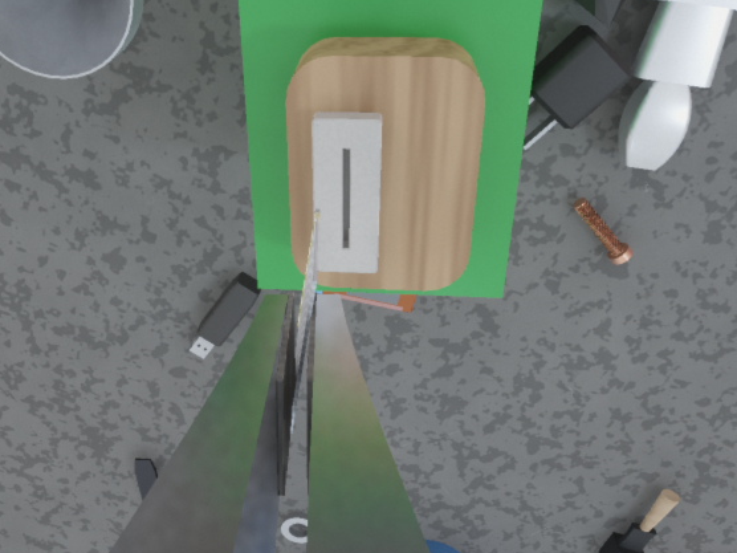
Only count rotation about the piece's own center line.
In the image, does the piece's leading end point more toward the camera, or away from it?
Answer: away

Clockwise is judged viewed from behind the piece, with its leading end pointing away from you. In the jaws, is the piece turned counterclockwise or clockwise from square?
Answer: clockwise
